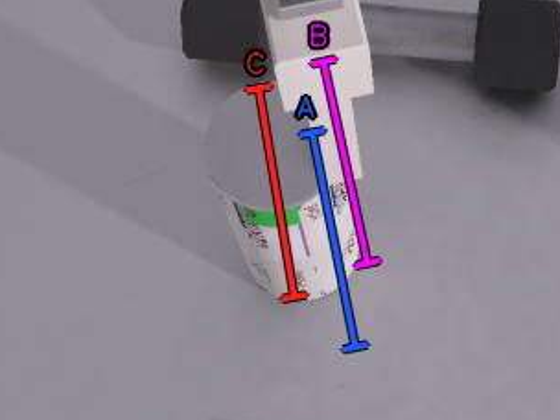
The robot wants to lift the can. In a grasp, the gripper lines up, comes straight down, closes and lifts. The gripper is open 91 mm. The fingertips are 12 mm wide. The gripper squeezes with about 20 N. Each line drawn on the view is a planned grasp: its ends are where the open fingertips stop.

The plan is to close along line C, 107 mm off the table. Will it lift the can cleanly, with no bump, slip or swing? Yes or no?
Yes
